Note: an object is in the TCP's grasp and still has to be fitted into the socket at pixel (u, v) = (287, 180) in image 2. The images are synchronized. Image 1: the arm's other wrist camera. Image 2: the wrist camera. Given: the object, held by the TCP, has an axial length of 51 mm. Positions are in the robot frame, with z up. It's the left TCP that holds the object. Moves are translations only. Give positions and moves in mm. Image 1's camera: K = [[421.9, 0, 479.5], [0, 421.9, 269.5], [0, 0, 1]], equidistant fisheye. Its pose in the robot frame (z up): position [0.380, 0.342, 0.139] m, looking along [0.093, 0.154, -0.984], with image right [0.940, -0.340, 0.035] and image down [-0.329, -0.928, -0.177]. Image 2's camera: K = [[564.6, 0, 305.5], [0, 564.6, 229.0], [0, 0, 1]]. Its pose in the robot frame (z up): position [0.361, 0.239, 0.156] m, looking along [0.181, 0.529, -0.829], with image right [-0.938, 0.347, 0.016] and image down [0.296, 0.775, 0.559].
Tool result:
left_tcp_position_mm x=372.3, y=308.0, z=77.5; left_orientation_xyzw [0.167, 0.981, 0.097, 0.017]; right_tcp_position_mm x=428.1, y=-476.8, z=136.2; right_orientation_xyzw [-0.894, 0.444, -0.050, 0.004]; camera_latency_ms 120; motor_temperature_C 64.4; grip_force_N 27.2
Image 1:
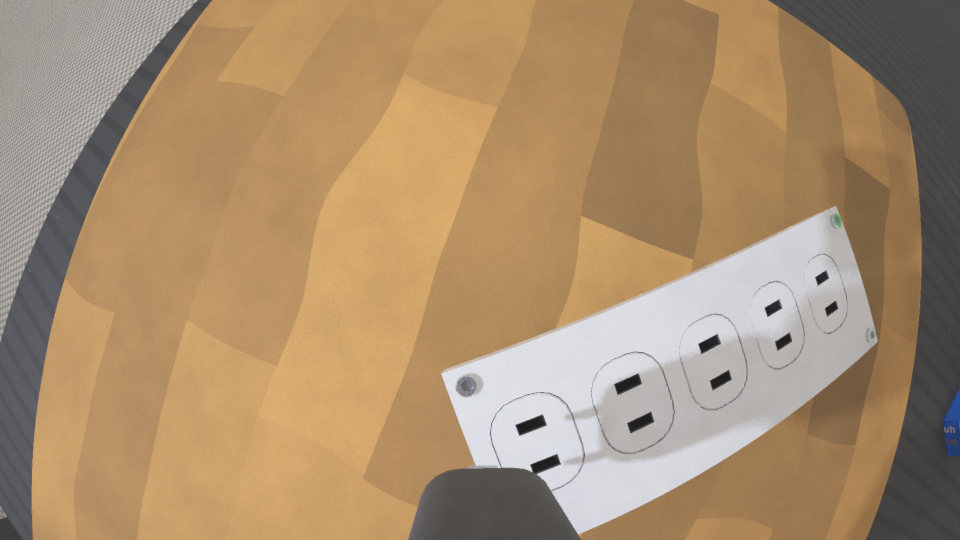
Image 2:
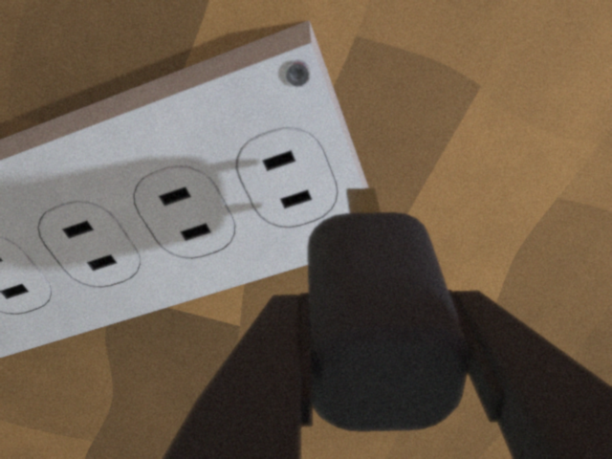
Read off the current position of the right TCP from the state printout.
x=428.1, y=-476.8, z=136.2
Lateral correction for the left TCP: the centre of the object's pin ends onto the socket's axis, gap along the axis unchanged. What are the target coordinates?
x=389.8, y=307.1, z=77.5
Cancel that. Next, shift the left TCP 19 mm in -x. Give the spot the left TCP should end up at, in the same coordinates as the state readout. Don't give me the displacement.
x=353.3, y=308.0, z=77.5
